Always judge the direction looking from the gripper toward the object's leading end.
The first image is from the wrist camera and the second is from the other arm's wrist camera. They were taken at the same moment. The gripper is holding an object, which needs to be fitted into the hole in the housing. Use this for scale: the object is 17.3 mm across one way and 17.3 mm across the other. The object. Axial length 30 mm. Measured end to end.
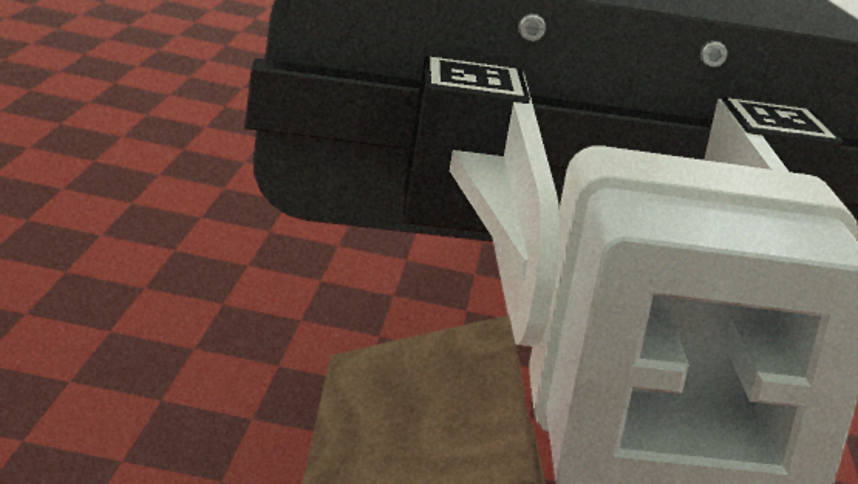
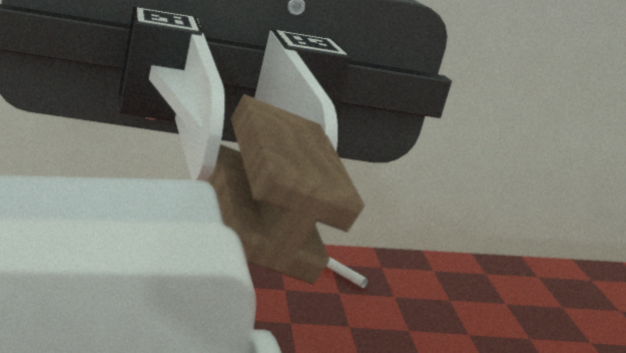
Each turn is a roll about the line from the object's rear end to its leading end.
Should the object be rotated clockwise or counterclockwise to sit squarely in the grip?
Clockwise
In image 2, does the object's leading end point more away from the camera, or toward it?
Toward
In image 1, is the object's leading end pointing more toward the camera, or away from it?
Away
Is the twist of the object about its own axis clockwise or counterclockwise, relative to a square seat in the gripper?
Counterclockwise
